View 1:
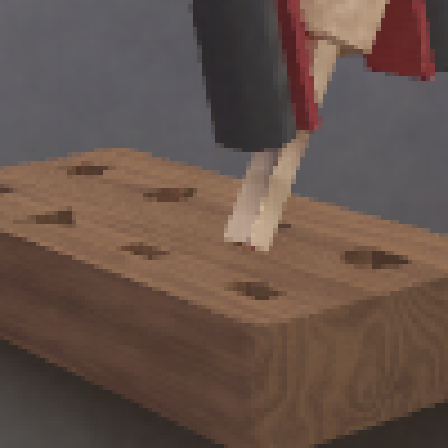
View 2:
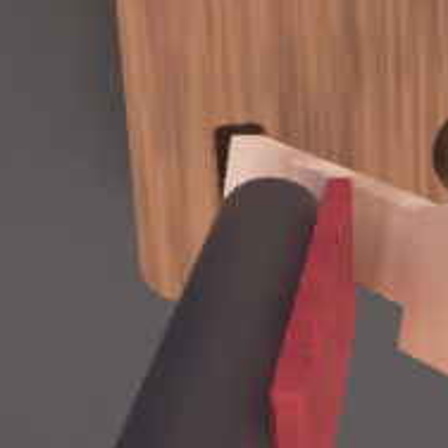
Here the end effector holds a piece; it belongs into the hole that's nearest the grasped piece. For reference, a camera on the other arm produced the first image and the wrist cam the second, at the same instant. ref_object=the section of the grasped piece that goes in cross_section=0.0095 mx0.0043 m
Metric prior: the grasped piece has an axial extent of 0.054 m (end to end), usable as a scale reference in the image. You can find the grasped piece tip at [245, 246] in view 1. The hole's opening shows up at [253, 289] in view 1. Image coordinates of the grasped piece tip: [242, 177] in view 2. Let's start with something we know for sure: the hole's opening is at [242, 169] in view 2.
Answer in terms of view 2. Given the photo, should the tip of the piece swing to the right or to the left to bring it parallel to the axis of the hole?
right
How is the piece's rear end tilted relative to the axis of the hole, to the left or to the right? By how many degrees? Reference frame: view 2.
right, 30°
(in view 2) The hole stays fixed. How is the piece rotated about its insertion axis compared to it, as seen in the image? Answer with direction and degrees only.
clockwise 13 degrees
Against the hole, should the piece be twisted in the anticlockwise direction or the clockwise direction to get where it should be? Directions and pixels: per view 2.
anticlockwise
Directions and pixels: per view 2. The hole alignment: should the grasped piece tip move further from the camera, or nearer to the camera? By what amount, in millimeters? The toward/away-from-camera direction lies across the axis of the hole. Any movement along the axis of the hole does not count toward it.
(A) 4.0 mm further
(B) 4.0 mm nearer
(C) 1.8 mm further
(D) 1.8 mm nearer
C
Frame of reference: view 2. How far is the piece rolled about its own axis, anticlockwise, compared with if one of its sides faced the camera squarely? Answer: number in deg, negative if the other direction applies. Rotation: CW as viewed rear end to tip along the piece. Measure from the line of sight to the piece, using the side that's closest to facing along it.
20
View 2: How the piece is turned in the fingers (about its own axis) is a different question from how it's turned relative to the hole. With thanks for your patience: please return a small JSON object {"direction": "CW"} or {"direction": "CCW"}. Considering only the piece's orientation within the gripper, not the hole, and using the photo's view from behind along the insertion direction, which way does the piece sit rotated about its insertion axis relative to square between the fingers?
{"direction": "CW"}
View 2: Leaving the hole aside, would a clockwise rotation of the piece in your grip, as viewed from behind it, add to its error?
Yes
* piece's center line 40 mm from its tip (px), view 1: [322, 27]
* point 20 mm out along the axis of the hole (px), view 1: [251, 172]
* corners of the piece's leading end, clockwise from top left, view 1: [221, 239], [247, 243], [269, 252], [242, 248]
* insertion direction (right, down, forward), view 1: [0.02, 0.99, 0.11]
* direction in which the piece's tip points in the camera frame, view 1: [-0.35, 0.91, -0.23]
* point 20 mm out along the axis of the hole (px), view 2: [251, 237]
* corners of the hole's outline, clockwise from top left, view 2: [214, 126], [264, 123], [269, 210], [220, 214]
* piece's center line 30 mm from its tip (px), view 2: [411, 250]
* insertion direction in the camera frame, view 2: [-0.20, -0.35, 0.92]
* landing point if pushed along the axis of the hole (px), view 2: [239, 155]
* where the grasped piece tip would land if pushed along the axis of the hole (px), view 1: [245, 286]
